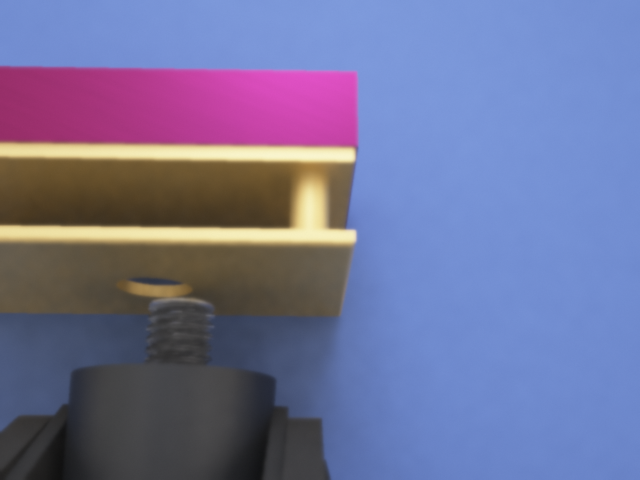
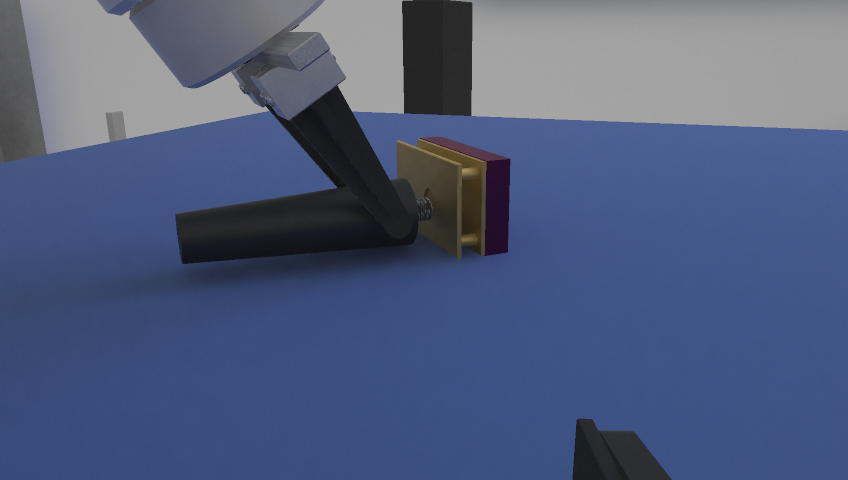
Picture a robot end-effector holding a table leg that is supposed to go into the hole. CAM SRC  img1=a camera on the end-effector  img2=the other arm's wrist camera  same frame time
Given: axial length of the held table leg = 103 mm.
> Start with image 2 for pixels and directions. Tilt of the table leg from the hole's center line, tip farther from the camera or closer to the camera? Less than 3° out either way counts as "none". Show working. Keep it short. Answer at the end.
Tip at (428, 208)
50 mm back along its center line: (315, 222)
If it were straight, that would be at (315, 222)
The difference has a component of 0.0 px closer to the camera
At about 0.59 px/mm, that's 0.0 / 0.59 = 0.0 mm
Its tail end leans asin(0.0 / 50) = 0° that way
Final answer: none
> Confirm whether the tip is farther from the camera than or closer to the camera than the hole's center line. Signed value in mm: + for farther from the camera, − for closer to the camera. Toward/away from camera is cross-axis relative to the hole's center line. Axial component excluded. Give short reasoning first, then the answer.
Image 2: tip at (428, 208), hole at (428, 200)
Image 1: tip at (182, 304), hole at (154, 287)
Let g be the gap along the axis, d the offset away from image 2's camera, and s the offset downward in image 2
s ≈ 3.5 mm
In image 2 it looks 0.5 mm out along the axis: 0.92 g + 0.39 d = 0.5
In image 1 it looks 4.2 mm across the axis (right is positive): -0.87 d + 0.49 s = 4.2
Solving: g = 1.8 mm, d = -2.9 mm
Final answer: -2.9
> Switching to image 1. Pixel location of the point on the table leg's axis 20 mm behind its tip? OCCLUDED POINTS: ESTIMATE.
(171, 444)
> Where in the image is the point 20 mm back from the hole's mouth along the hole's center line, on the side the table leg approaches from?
(141, 429)
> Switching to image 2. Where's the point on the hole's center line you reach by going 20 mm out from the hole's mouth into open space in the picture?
(386, 205)
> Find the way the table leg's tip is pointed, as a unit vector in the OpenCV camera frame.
[0.92, -0.13, 0.38]
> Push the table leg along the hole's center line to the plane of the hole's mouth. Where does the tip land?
(432, 208)
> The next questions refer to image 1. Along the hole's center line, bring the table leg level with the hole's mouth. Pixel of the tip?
(183, 292)
